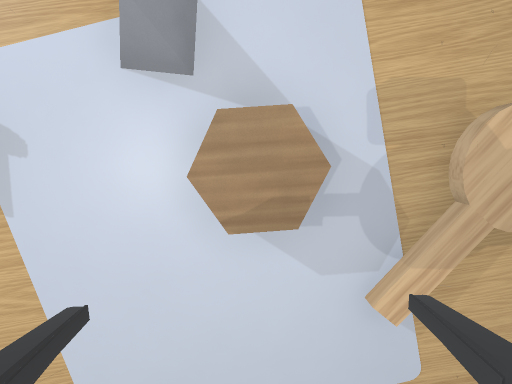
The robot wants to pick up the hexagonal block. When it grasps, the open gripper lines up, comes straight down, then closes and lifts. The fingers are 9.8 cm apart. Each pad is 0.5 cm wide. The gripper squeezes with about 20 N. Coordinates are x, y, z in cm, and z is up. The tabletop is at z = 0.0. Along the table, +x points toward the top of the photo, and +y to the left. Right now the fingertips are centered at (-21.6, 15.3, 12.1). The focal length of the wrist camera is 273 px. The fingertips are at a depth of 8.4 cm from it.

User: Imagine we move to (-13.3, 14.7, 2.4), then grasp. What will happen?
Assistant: The fingers miss it, and close on air.
